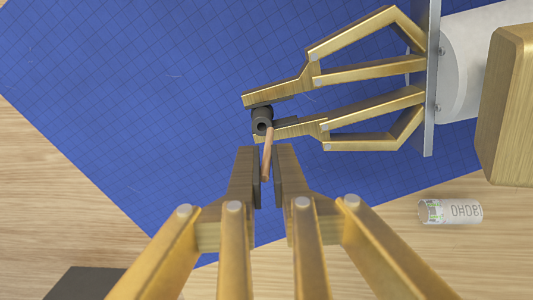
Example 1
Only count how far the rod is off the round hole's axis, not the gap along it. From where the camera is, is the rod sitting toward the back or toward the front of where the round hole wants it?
front
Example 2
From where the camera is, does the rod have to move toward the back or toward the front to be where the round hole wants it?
back
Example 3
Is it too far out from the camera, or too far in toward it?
Too far in toward the camera, 1 mm.
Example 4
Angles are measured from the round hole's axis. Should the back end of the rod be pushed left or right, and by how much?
Right, 4°
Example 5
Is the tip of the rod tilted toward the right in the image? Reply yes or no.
yes
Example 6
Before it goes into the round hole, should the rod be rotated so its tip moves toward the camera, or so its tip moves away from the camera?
It should be rotated so its tip moves away from the camera.
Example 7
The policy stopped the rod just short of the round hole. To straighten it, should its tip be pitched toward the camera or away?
Its tip should be pitched away from the camera.
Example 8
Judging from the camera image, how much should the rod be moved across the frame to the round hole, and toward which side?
5 mm toward the left
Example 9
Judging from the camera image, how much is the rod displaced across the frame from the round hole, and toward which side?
5 mm toward the right
